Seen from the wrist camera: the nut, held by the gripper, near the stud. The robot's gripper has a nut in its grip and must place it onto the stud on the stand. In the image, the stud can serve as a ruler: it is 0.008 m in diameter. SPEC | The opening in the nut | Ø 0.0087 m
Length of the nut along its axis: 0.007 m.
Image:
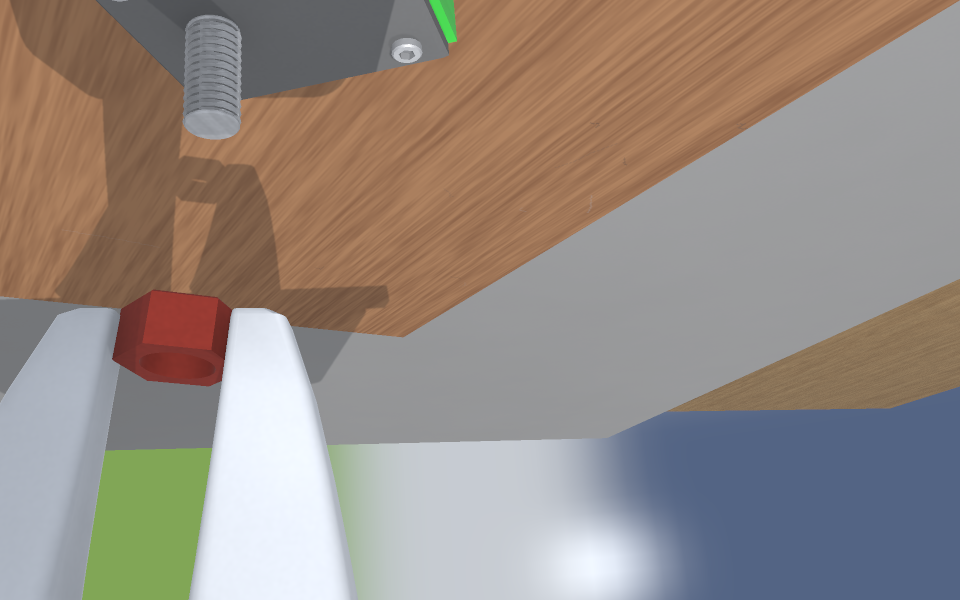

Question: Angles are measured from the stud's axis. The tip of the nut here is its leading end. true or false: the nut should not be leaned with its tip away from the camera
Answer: true
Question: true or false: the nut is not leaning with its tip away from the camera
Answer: false
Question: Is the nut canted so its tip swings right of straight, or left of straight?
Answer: Right
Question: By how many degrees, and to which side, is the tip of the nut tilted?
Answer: 6° to the right
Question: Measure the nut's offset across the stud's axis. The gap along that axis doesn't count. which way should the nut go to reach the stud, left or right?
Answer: right
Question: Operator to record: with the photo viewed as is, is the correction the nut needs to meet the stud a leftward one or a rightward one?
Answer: Rightward
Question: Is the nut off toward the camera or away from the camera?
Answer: toward the camera
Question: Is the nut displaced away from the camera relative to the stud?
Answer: No
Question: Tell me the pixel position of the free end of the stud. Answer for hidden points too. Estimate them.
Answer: [212, 126]
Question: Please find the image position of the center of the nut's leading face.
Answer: [185, 313]
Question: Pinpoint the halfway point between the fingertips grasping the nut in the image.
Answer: [178, 316]
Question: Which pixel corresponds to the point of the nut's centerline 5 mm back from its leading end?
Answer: [179, 352]
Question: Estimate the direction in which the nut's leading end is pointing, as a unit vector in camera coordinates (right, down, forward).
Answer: [0.00, -0.91, 0.42]
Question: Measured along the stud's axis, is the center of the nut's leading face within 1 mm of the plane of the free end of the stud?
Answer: no
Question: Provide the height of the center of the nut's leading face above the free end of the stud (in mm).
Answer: 30.5 mm
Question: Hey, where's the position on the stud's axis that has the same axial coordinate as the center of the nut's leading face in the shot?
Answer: [208, 331]
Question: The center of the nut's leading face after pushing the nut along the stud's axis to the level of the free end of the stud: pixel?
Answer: [191, 98]
